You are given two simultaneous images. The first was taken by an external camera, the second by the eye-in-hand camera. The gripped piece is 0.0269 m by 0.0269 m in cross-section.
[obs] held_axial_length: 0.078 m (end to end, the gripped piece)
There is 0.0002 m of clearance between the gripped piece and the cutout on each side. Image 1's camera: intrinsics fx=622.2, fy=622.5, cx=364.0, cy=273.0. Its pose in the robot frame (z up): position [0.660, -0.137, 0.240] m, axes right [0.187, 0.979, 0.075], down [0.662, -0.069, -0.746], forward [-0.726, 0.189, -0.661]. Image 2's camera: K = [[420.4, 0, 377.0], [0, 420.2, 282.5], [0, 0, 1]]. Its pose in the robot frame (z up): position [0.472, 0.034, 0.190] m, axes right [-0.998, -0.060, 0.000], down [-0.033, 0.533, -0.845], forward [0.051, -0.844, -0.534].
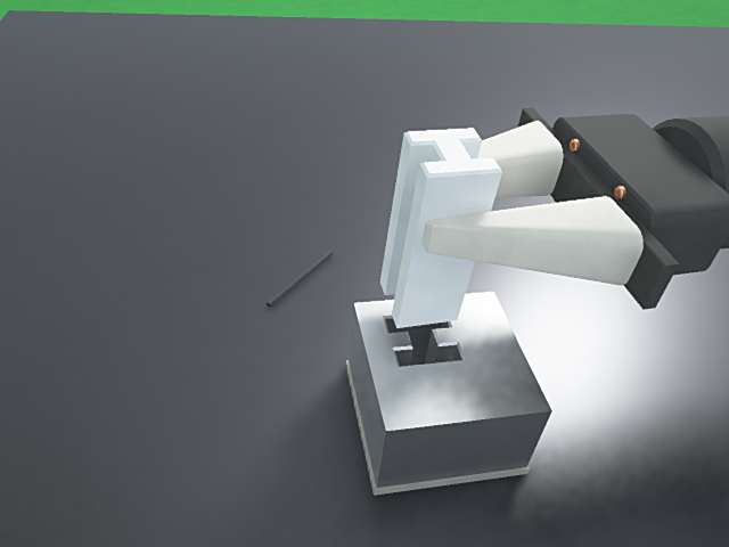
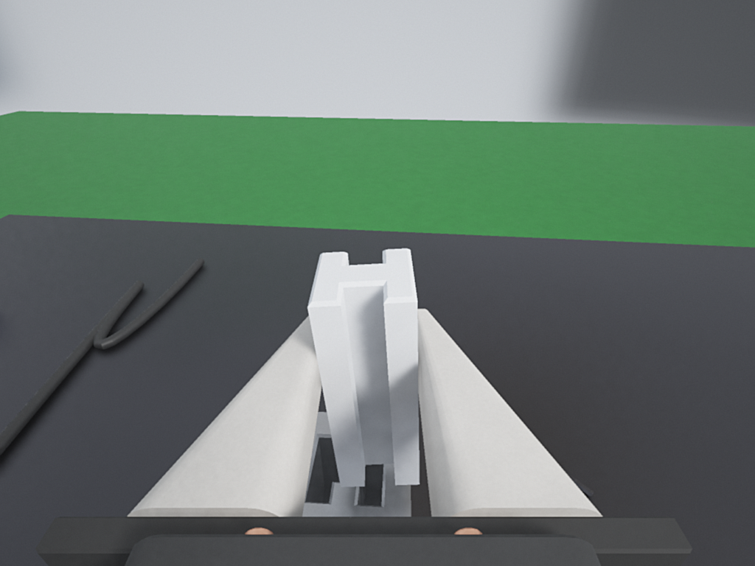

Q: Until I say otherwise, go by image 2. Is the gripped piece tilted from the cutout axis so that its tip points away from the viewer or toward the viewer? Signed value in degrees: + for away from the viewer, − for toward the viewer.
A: 0
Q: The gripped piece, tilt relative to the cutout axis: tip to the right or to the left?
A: Right
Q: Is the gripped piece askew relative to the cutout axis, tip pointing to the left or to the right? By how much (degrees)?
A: Right, 3 deg
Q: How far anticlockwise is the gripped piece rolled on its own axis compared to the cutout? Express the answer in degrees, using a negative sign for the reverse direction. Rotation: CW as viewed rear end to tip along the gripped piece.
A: 3
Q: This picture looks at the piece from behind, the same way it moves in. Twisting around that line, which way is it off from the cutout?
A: Counterclockwise.
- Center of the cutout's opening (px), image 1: (423, 337)
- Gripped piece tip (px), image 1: (417, 302)
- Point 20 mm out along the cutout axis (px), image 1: (429, 304)
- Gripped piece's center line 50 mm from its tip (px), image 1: (438, 213)
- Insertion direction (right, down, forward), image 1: [-0.07, 0.75, 0.66]
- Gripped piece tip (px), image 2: (379, 453)
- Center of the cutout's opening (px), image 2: (347, 467)
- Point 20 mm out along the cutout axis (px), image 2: (345, 433)
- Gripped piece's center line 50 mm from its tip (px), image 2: (370, 351)
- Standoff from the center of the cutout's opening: 9.1 mm
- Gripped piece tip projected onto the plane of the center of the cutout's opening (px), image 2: (379, 468)
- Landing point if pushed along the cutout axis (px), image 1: (414, 317)
